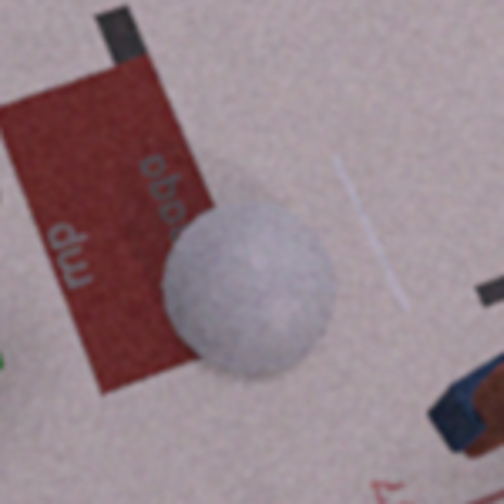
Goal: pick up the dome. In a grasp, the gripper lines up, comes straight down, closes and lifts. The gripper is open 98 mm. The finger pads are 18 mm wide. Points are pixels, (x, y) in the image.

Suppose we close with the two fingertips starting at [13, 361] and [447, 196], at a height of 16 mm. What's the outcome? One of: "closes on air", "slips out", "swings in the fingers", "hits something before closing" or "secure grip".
slips out
